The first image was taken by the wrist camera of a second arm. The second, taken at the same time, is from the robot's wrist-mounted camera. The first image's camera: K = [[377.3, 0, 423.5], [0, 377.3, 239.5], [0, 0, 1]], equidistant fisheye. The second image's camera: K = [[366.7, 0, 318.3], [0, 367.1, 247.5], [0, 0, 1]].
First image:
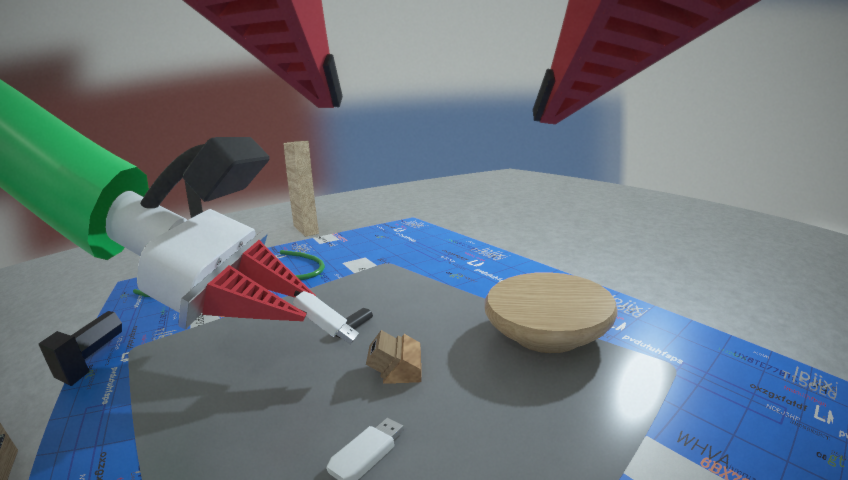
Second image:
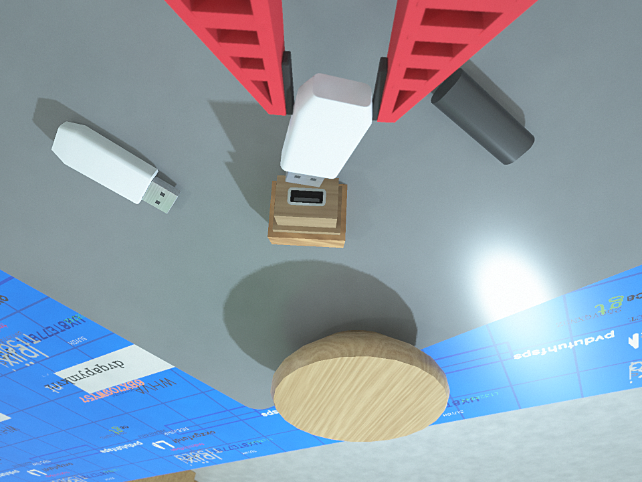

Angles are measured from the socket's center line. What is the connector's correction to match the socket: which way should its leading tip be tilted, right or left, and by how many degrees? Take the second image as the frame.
Right, 13 degrees
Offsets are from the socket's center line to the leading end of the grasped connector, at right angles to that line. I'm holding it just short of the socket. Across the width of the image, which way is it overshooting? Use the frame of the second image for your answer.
To the left.
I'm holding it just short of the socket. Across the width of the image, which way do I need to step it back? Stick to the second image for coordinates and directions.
To the right.
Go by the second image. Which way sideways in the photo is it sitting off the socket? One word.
left
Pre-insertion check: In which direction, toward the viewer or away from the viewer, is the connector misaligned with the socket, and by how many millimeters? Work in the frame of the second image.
Away from the viewer, 1.6 mm
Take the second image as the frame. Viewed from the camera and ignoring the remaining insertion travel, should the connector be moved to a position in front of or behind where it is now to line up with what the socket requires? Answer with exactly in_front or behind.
in_front
